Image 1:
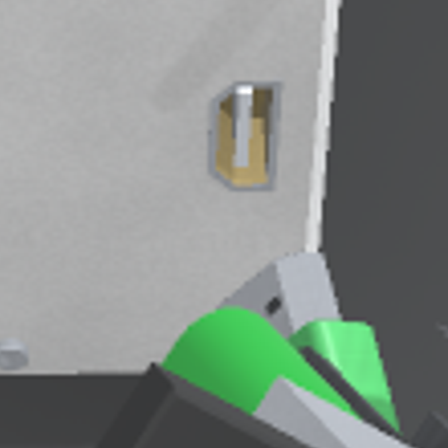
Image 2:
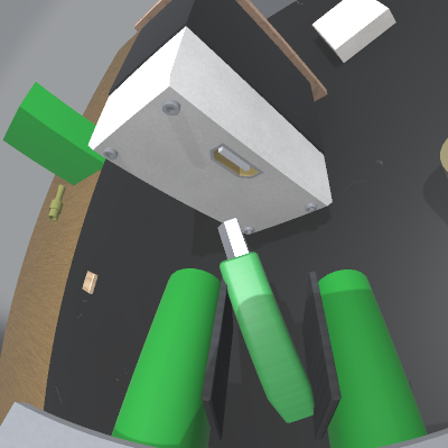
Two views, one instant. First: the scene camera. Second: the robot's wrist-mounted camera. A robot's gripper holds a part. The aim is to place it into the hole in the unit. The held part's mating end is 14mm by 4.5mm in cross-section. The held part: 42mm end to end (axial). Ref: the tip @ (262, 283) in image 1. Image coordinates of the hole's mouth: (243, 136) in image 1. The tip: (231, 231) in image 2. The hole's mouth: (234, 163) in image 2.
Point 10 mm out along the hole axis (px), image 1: (247, 212)
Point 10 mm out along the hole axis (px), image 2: (233, 196)
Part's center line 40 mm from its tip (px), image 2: (296, 400)
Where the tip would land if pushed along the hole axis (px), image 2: (233, 159)
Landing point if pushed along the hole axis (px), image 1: (254, 126)

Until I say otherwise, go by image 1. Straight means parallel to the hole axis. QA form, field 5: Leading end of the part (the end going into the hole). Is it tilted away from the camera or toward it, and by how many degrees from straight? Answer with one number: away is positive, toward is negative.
-15°

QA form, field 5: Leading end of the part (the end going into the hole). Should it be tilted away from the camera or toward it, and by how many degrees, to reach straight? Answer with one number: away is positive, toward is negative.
15°

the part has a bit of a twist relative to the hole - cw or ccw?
cw

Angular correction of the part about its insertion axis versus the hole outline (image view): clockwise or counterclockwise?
counterclockwise

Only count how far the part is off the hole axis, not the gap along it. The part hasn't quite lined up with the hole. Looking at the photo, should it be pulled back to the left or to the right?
It should be pulled back to the left.

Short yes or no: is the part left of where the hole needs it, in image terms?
No

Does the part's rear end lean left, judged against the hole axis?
No

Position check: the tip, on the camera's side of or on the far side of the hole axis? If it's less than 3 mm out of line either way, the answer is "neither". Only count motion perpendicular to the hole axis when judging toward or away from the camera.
neither

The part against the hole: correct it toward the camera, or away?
away

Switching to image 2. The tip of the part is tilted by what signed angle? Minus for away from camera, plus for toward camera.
+2°

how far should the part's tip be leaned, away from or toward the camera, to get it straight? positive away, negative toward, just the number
+2°
